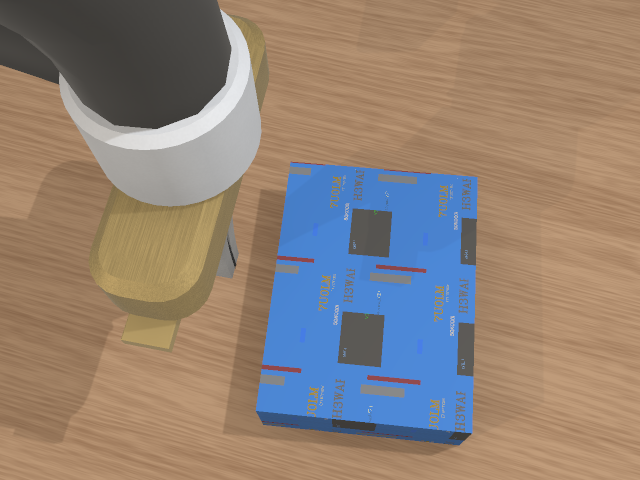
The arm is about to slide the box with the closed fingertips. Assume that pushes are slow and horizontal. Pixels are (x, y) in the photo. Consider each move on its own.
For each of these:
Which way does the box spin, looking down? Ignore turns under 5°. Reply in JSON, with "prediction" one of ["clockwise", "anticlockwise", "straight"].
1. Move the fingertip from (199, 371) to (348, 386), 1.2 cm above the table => {"prediction": "anticlockwise"}
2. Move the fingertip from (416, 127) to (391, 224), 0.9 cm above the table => {"prediction": "straight"}
